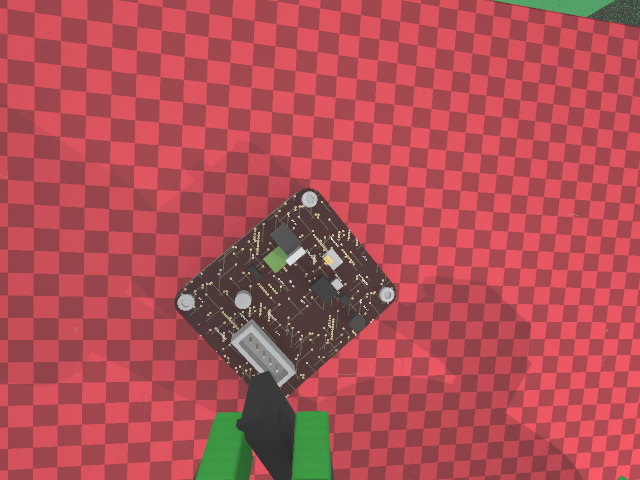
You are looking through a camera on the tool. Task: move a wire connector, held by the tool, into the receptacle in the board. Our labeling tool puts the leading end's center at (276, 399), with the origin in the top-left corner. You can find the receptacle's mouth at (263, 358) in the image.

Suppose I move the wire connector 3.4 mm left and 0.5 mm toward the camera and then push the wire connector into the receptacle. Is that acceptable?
No. Swing the wire connector's tail end 9° right and 17° toward the camera, pivoting on its leading end. Turn it 15° counterclockwise, as seen from its tail end. Then make that move, and slide it straight in.
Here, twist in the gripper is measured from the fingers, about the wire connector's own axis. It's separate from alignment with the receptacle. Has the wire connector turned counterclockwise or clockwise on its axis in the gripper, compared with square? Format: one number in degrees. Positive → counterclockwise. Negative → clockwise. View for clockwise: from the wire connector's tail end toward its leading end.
23
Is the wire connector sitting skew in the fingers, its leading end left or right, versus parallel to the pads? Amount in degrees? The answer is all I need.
0°
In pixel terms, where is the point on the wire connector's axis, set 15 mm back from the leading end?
(270, 441)
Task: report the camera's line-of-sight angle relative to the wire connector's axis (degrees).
46°
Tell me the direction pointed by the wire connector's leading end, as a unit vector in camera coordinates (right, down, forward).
[-0.01, -0.37, 0.93]
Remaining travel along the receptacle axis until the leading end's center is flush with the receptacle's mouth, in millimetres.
32.9 mm
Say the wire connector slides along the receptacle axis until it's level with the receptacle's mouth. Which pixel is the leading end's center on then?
(272, 358)
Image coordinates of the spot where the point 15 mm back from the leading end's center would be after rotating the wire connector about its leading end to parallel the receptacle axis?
(278, 427)
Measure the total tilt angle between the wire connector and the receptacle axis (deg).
20°
